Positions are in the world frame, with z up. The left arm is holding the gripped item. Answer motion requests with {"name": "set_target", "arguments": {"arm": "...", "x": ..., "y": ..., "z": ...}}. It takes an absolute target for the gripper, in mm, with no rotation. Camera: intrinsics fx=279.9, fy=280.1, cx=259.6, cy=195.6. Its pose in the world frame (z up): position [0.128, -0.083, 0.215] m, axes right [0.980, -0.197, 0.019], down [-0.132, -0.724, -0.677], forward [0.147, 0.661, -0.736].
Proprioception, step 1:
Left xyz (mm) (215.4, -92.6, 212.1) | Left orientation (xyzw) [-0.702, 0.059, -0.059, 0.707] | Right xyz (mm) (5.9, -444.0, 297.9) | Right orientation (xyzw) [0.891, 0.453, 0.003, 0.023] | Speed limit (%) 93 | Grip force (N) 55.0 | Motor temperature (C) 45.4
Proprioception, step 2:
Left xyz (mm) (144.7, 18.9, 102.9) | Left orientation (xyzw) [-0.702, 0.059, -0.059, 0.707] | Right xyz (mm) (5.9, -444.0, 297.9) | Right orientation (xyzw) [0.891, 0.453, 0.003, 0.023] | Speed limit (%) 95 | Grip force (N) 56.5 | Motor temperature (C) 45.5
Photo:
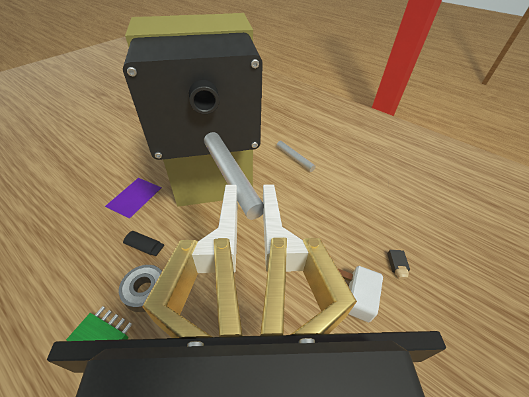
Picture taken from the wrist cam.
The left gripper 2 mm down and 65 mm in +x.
{"name": "set_target", "arguments": {"arm": "left", "x": 209.7, "y": 18.9, "z": 100.9}}
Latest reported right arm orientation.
[0.891, 0.453, 0.003, 0.023]
